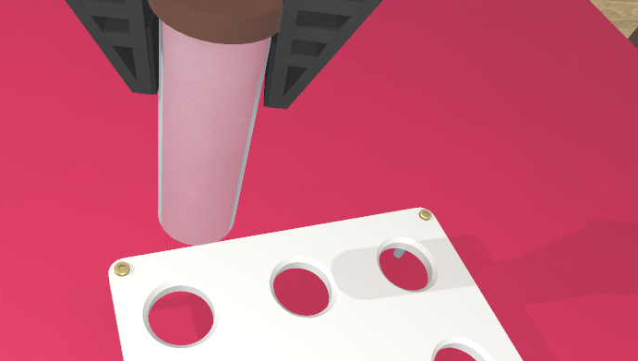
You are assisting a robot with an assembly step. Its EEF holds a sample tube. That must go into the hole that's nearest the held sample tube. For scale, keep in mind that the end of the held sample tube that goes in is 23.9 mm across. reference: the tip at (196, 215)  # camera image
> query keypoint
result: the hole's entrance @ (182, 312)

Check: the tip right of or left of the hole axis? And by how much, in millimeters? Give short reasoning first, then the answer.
Tip at (196, 215), hole at (182, 312)
Gap along the axis ≈ 56.4 mm
Pushed straight in, it lands at (185, 299)
Its miss has a component of 2.3 px right
Scale that way ≈ 2.55 px/mm
Offset = 2.3 / 2.55 = 0.9 mm
=> right, 0.9 mm
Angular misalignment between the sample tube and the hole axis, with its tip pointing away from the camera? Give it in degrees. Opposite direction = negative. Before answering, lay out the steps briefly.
If it were straight, the sample tube would be seen about 37° from end-on
It's seen about 36° from end-on
Its top leans 37 - 36 = 1° closer to the camera, so its tip points farther from the camera
=> 1
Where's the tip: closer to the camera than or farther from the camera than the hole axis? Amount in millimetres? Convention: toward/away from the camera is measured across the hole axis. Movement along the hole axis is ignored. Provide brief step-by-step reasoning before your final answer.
Tip at (196, 215), hole at (182, 312)
Gap along the axis ≈ 56.4 mm
Pushed straight in, it lands at (185, 299)
Its miss has a component of 13.0 px farther from the camera
Scale that way ≈ 2.27 px/mm
Offset = 13.0 / 2.27 = 5.7 mm
=> farther, 5.7 mm
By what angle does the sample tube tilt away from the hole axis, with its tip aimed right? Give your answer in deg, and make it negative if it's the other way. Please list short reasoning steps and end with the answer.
Tip at (196, 215)
50 mm back along its center line: (209, 94)
If it were straight, that would be at (212, 91)
The difference has a component of 2.9 px left
At about 4.19 px/mm, that's 2.9 / 4.19 = 0.7 mm
Its top leans asin(0.7 / 50) = 1° that way, so its tip points right
=> 1
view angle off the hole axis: 27°
